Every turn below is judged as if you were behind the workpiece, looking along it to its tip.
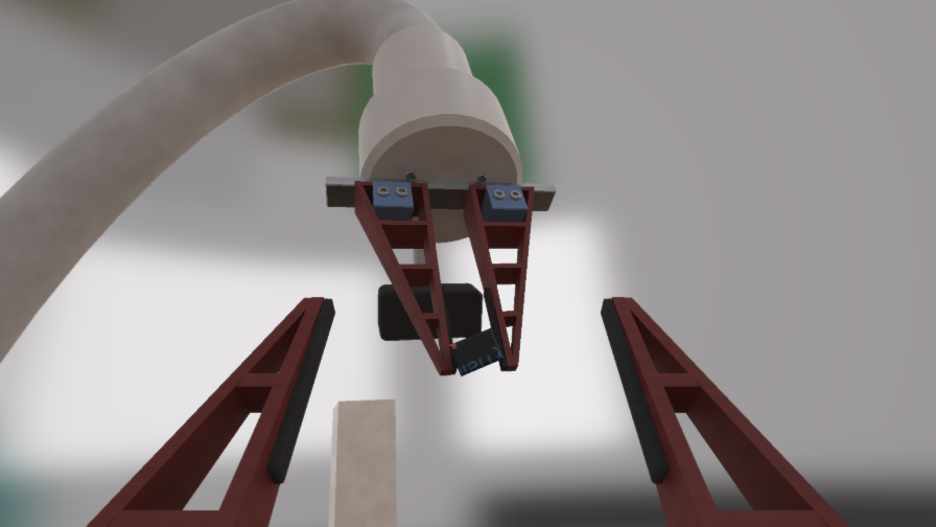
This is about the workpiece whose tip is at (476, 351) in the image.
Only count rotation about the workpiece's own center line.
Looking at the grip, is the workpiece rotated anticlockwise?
No

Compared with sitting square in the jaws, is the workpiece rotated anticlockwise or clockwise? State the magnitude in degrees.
19 degrees clockwise
